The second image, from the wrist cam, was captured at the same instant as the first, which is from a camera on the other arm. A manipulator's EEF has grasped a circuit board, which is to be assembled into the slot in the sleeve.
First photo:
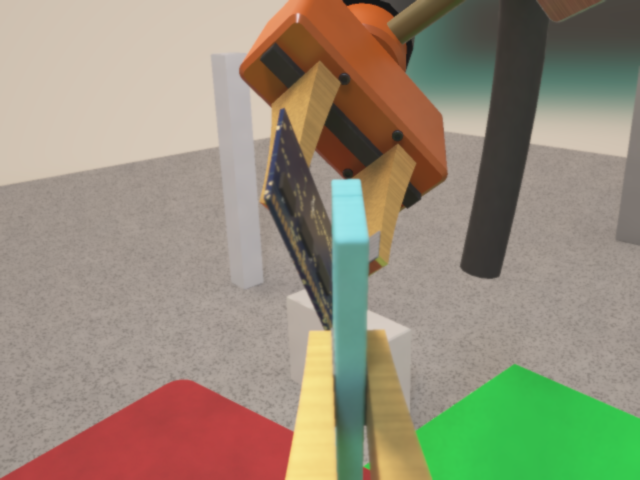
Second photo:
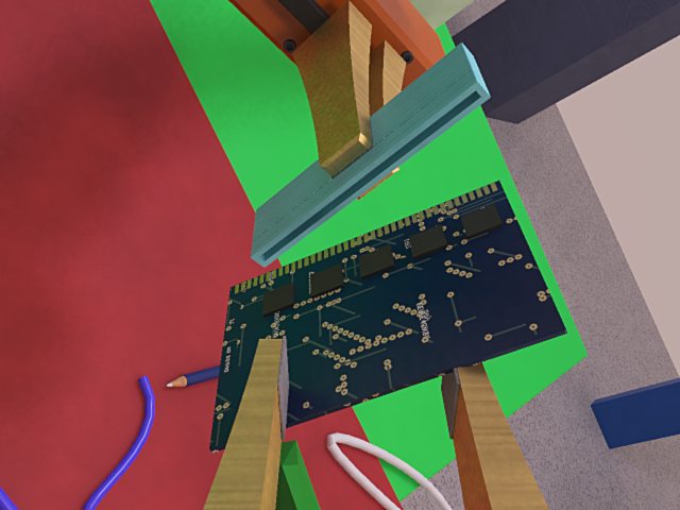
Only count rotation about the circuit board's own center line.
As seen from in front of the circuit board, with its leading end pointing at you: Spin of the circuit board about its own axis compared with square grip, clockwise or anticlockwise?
Clockwise
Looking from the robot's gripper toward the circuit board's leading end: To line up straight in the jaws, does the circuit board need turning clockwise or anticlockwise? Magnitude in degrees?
Clockwise, 25°
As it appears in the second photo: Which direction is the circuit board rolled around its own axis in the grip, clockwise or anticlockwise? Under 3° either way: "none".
Anticlockwise
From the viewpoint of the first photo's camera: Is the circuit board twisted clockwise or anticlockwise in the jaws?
Clockwise
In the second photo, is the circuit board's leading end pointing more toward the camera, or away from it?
Away
